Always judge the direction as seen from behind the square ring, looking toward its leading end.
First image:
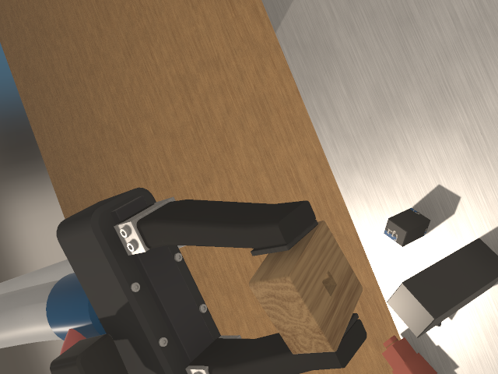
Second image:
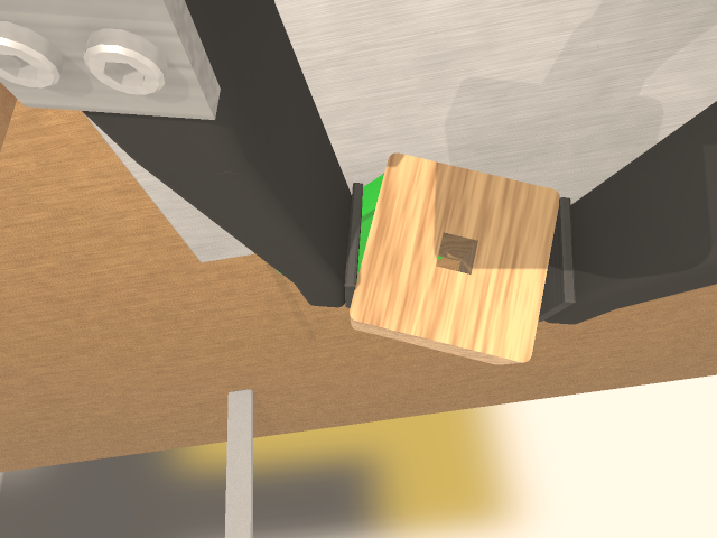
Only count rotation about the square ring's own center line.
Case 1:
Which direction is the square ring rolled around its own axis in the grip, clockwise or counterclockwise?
clockwise
